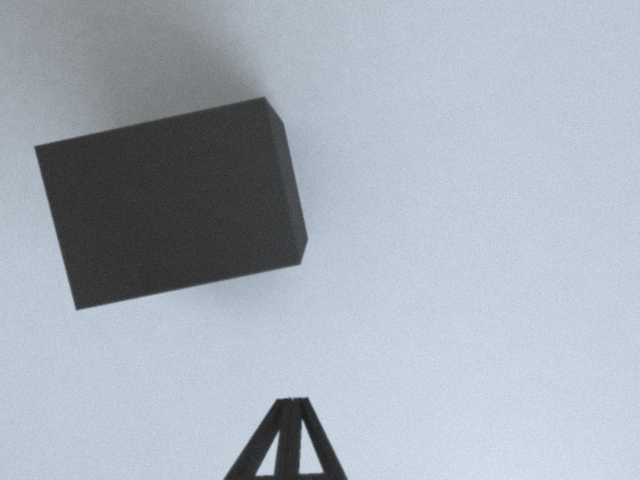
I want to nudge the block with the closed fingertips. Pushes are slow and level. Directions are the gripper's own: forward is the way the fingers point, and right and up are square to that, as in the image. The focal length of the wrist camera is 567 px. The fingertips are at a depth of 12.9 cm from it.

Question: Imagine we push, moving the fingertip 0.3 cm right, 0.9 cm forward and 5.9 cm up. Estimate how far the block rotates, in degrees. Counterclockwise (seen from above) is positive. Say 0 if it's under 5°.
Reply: 46
